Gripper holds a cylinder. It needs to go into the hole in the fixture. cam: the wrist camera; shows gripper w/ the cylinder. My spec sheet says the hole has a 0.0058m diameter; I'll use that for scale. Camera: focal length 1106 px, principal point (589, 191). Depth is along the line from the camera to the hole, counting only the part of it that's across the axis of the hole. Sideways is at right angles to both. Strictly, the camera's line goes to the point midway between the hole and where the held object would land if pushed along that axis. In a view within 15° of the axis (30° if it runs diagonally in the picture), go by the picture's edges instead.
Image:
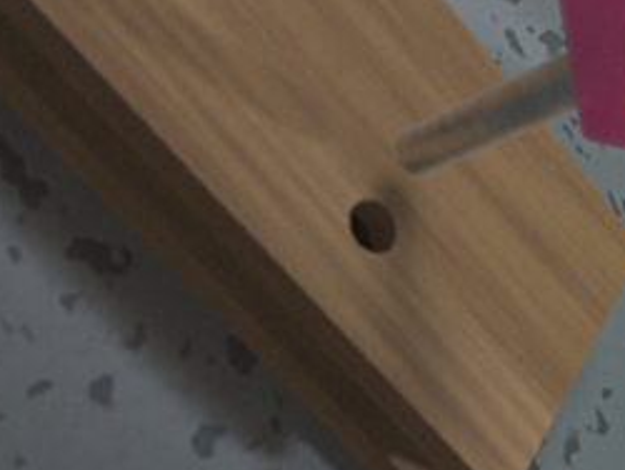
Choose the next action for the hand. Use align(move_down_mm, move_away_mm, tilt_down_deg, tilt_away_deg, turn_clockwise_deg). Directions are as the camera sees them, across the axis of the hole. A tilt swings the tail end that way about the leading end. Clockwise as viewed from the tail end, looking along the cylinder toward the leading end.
align(4.6, -5.4, -3, 4, 0)
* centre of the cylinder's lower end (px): (414, 152)
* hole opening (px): (373, 225)
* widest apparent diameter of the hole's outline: 57 px
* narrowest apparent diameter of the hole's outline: 43 px
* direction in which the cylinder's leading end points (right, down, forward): [-0.71, 0.25, 0.66]
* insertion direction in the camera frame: [-0.71, 0.32, 0.62]
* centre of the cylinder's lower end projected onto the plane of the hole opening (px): (386, 168)
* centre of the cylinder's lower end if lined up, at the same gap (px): (402, 211)
